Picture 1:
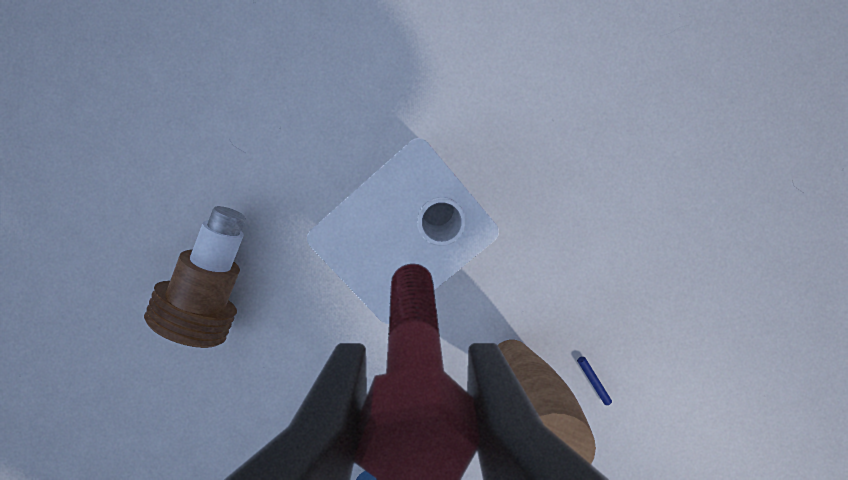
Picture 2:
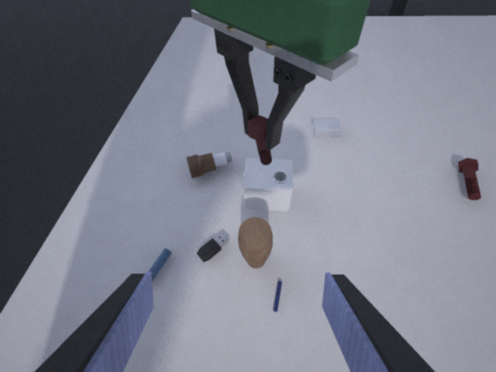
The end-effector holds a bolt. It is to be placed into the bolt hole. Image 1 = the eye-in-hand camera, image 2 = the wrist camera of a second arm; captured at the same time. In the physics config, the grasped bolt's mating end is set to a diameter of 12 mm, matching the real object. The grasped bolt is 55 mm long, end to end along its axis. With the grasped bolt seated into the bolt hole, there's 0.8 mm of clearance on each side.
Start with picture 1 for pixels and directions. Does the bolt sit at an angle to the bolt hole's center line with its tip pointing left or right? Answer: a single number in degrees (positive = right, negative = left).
-2

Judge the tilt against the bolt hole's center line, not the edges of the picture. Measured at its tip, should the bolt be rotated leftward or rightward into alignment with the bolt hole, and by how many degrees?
Rightward, 2°

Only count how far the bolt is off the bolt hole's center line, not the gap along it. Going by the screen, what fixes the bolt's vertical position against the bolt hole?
Bring it higher

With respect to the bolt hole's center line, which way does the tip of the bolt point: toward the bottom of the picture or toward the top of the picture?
Up

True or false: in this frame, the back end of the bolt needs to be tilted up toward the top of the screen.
True
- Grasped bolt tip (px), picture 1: (412, 281)
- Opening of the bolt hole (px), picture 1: (441, 222)
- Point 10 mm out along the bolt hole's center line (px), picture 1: (443, 227)
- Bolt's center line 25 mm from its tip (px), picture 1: (413, 336)
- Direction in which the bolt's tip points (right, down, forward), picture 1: [-0.04, -0.41, 0.91]
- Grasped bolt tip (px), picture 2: (266, 160)
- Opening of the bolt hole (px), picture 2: (280, 176)
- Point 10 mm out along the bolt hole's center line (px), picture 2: (280, 170)
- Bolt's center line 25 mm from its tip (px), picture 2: (263, 145)
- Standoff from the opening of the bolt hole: 27 mm
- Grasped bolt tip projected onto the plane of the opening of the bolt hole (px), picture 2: (266, 177)
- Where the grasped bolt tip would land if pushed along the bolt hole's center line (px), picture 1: (413, 257)
